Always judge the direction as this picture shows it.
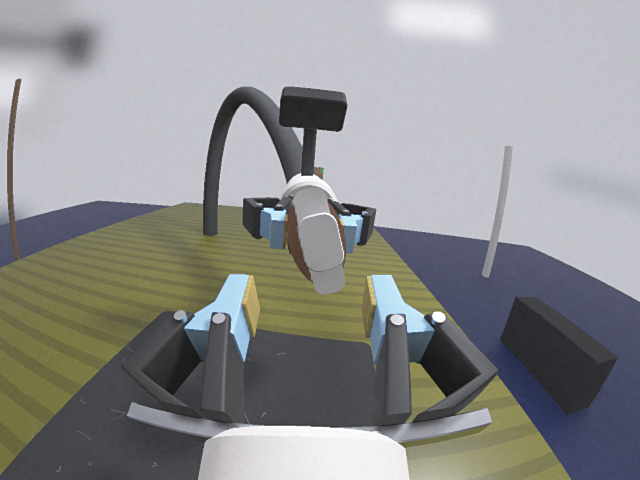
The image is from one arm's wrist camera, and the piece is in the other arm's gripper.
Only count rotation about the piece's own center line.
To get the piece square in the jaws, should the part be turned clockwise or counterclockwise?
clockwise

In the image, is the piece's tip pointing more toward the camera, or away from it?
toward
